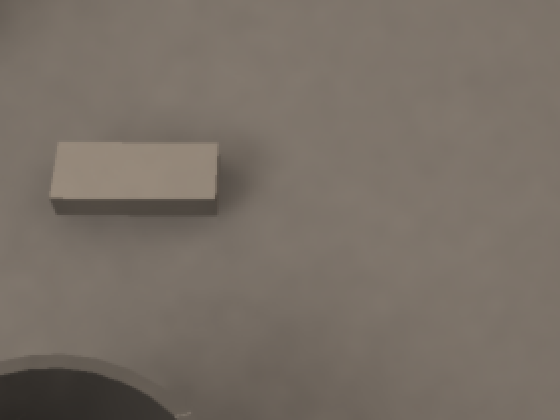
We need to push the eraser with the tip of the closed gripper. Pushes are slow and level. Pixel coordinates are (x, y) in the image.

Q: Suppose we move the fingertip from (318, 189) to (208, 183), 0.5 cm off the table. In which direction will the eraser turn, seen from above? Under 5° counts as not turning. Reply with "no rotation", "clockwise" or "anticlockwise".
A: no rotation
